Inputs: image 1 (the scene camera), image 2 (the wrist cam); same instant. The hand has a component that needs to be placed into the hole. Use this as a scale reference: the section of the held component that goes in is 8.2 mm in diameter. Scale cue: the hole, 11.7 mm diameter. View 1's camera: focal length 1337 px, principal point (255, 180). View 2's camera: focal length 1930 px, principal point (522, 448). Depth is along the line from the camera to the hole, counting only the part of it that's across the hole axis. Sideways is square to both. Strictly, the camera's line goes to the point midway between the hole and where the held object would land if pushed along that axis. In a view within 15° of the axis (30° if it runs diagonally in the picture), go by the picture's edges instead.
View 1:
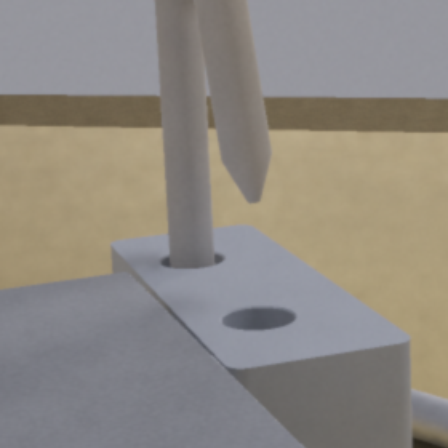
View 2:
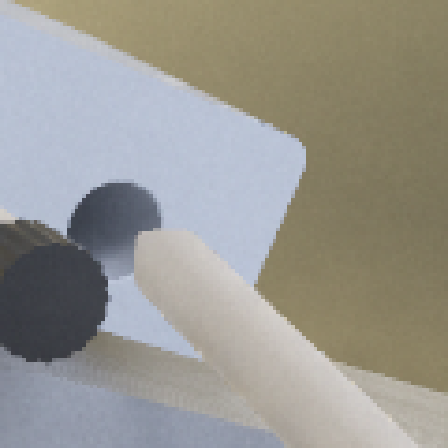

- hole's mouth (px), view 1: (258, 317)
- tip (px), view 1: (254, 201)
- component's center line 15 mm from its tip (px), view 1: (238, 110)
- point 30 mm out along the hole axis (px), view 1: (250, 131)
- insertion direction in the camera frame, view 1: [0.04, 0.97, 0.22]
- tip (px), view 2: (145, 240)
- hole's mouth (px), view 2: (115, 232)
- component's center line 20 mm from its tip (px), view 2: (220, 315)
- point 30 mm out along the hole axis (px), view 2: (249, 318)
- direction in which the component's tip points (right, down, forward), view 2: [-0.51, -0.45, 0.73]
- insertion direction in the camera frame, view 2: [-0.61, -0.38, 0.70]
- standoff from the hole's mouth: 17 mm
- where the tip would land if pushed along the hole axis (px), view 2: (73, 194)
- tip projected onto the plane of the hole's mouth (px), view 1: (258, 303)

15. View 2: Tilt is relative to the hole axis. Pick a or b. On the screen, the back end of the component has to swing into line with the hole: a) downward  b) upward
b

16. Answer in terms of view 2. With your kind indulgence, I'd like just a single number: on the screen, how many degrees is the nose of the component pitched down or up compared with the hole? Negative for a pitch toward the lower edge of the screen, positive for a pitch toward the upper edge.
+7°

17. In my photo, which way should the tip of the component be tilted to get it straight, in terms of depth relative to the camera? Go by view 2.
Toward the camera

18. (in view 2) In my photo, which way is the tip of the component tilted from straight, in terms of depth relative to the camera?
Away from the camera

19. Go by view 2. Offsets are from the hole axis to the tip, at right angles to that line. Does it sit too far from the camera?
No.

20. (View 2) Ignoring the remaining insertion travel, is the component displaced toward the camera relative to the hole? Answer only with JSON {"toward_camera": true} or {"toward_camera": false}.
{"toward_camera": true}

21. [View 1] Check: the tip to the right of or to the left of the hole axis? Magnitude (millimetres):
0 mm
